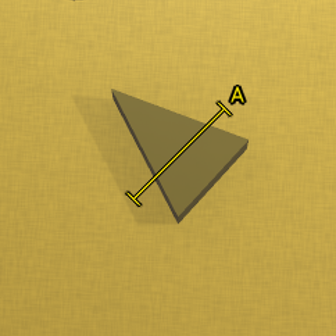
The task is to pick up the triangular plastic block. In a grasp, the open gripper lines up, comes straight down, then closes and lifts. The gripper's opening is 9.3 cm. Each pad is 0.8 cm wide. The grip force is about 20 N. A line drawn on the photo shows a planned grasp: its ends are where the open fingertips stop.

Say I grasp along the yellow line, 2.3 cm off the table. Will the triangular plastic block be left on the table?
No
